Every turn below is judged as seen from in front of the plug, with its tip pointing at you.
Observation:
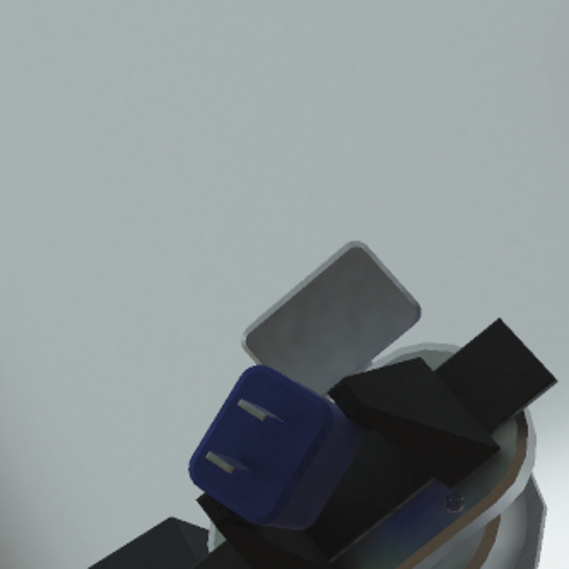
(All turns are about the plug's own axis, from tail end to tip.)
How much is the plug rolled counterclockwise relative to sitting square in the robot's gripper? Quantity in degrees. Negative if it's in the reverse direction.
19
